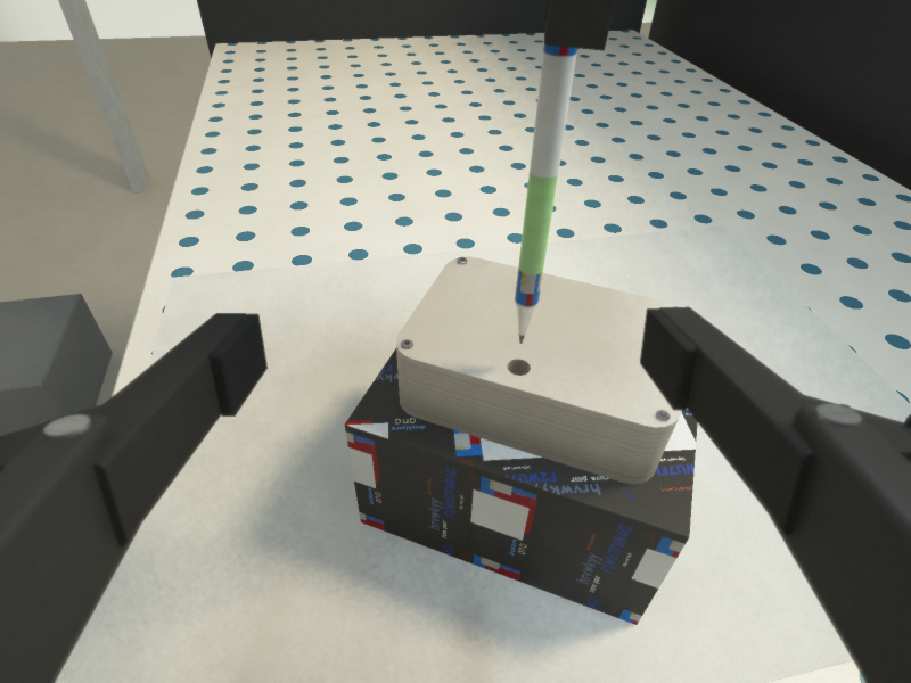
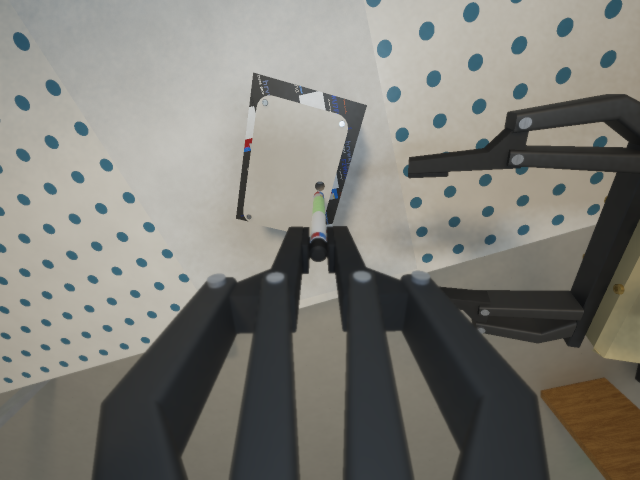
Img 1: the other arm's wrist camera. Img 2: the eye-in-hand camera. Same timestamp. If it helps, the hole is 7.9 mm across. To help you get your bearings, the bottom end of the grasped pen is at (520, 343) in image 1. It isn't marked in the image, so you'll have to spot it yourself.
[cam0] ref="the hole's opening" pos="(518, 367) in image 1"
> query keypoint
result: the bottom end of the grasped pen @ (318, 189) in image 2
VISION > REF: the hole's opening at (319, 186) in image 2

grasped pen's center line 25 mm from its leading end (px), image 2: (318, 199)
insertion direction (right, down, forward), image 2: [0.00, -0.42, 0.91]
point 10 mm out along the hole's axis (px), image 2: (319, 189)
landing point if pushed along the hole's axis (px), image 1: (517, 365)
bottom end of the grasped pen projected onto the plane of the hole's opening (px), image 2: (319, 186)
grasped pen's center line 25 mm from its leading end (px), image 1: (529, 281)
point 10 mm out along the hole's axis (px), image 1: (521, 345)
